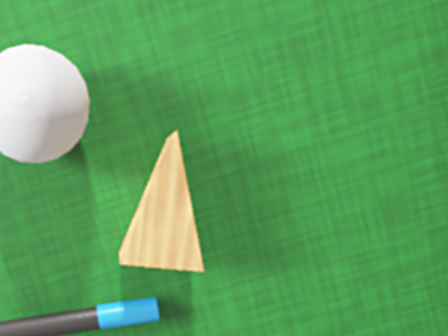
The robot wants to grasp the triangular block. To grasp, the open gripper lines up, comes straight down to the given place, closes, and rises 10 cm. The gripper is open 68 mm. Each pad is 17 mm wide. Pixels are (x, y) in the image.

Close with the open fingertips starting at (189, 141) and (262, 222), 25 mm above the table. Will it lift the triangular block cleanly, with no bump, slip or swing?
No.
